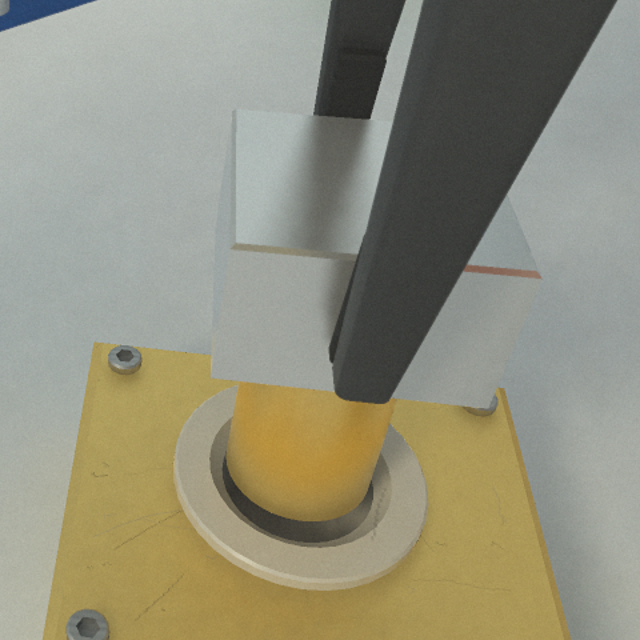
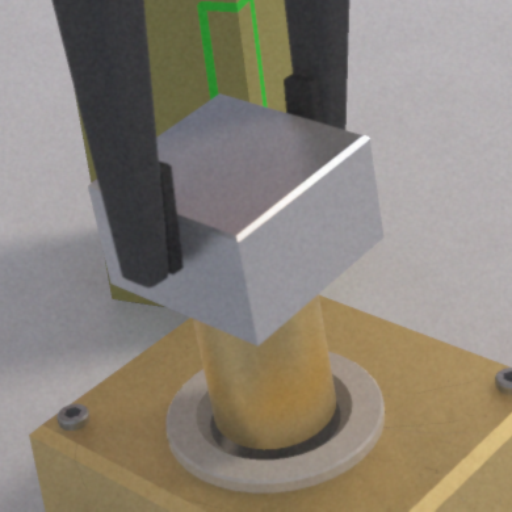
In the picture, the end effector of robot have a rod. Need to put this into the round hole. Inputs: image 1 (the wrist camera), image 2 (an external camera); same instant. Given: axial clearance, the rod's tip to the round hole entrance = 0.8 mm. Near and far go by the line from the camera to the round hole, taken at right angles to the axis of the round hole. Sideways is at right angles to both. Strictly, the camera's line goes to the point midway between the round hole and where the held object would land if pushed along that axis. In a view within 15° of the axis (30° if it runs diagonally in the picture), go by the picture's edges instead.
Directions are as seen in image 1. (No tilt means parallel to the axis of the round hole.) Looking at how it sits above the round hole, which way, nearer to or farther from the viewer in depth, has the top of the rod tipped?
Away from the viewer

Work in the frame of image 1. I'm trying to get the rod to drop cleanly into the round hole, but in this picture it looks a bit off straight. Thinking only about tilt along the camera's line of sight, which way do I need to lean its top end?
Toward the camera

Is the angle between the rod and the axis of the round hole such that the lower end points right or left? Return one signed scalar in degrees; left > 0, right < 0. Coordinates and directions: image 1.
-1

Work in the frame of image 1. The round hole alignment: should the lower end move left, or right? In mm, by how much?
0.5 mm right

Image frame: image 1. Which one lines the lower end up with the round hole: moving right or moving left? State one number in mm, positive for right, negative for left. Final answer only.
0.5
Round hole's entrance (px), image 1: (299, 469)
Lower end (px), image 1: (296, 464)
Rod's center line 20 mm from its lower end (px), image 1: (323, 357)
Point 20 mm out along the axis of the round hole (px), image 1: (328, 371)
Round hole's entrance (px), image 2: (273, 408)
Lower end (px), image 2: (274, 406)
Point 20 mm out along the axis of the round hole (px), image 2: (259, 302)
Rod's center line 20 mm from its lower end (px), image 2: (255, 304)
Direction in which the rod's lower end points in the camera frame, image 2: [0.17, 0.88, 0.44]
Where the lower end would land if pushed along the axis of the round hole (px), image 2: (275, 410)
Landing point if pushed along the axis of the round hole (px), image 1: (295, 467)

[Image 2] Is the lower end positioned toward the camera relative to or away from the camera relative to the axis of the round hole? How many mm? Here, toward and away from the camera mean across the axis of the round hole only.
0.5 mm toward
